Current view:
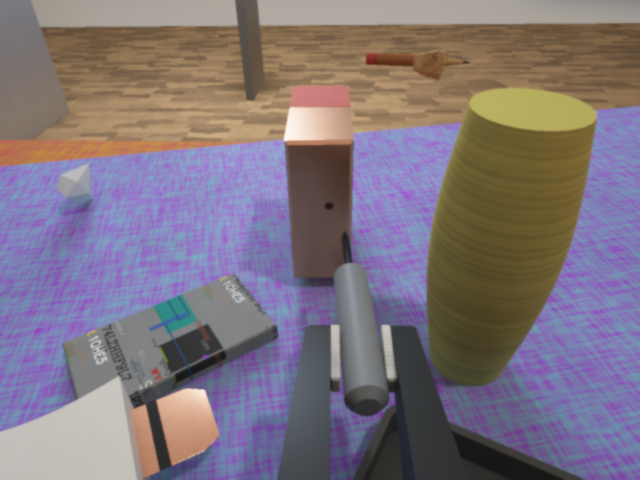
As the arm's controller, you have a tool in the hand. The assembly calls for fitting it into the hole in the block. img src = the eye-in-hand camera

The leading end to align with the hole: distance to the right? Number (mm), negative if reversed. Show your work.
Leading end at (344,231), hole at (329,206)
Gap along the axis ≈ 20.8 mm
Pushed straight in, it lands at (342,200)
Its miss has a component of 13.8 px to the right
Scale that way ≈ 2.57 px/mm
Offset = 13.8 / 2.57 = 5.4 mm
Final answer: -5.4
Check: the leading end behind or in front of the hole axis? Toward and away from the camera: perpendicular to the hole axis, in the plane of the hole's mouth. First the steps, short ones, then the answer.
Leading end at (344,231), hole at (329,206)
Gap along the axis ≈ 20.8 mm
Pushed straight in, it lands at (342,200)
Its miss has a component of 5.1 px toward the viewer
Scale that way ≈ 2.19 px/mm
Offset = 5.1 / 2.19 = 2.3 mm
Final answer: In front
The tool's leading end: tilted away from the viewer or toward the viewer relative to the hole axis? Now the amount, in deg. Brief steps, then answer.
Leading end at (344,231)
50 mm back along its center line: (358,334)
If it were straight, that would be at (350,341)
The difference has a component of 6.3 px toward the viewer
At about 2.59 px/mm, that's 6.3 / 2.59 = 2.4 mm
Its back end leans asin(2.4 / 50) = 3° that way, so its leading end points away from the viewer
Final answer: 3° away
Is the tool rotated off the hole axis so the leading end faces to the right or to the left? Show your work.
Leading end at (344,231)
50 mm back along its center line: (358,334)
If it were straight, that would be at (350,341)
The difference has a component of 7.4 px to the right
At about 3.83 px/mm, that's 7.4 / 3.83 = 1.9 mm
Its back end leans asin(1.9 / 50) = 2° that way, so its leading end points to the left
Final answer: Left
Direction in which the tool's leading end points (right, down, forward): [-0.03, -0.55, 0.83]
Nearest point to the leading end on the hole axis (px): (329,237)
